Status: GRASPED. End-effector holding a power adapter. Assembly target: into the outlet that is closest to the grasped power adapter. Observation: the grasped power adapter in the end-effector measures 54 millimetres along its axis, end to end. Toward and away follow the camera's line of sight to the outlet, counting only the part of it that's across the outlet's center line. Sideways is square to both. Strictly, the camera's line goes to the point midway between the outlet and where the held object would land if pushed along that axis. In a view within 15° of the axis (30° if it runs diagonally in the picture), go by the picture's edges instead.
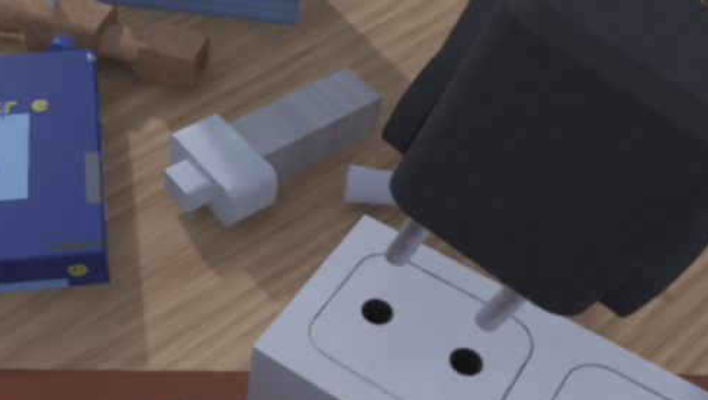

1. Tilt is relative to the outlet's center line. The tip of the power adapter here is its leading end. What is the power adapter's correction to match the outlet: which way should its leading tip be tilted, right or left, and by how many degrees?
Right, 12 degrees
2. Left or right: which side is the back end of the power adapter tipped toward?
Right
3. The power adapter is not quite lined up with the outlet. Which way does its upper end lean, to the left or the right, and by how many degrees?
To the right, 12°
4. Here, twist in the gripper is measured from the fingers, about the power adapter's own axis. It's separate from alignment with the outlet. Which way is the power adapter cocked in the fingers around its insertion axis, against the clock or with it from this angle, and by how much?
Against the clock, 3°
